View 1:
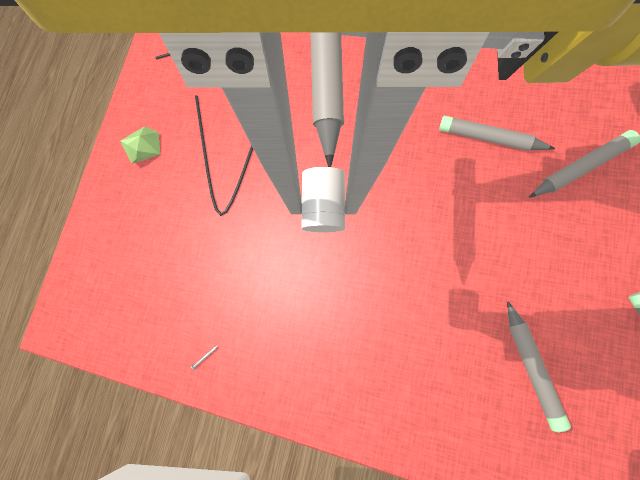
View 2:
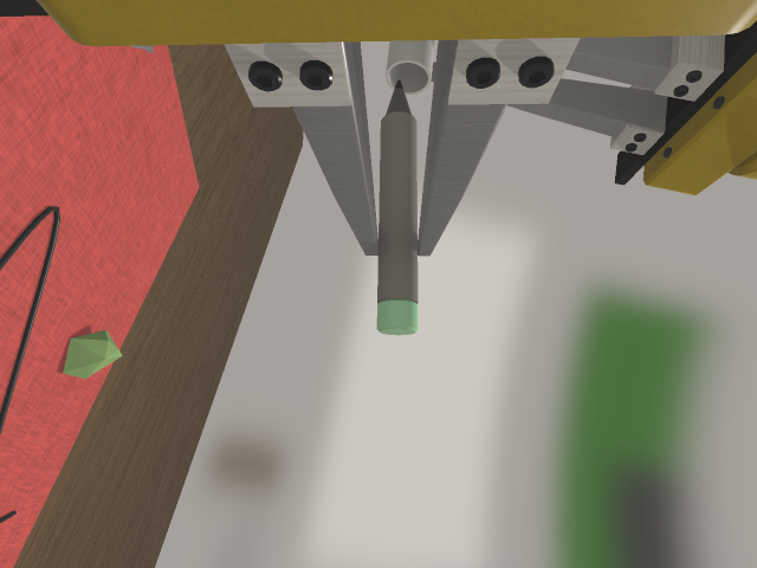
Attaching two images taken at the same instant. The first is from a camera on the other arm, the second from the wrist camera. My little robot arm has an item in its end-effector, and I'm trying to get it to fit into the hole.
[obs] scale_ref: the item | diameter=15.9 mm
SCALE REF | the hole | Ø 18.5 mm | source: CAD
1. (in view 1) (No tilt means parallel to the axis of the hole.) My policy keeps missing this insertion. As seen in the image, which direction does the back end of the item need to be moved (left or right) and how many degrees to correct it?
Right, 1.6 degrees

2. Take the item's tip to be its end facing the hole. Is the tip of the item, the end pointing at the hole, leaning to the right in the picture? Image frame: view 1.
Yes

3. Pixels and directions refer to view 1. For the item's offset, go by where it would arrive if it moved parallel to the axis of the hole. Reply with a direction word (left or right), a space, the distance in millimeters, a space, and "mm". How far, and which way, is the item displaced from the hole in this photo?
right 3 mm

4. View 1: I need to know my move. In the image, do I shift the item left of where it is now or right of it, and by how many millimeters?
Left of it, 3 mm

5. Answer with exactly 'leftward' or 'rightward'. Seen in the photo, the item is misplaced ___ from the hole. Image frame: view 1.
rightward

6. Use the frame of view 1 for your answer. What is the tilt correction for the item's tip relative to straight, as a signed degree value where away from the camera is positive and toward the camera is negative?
-5.1°

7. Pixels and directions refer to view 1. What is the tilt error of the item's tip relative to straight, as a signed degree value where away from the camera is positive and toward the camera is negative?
+5.1°

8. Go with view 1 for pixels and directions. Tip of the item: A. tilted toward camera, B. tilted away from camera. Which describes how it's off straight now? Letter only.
B

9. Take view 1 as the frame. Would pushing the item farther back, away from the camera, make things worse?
Yes

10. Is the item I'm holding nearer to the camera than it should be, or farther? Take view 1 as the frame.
It's farther than it should be.

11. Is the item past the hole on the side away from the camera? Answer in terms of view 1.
Yes
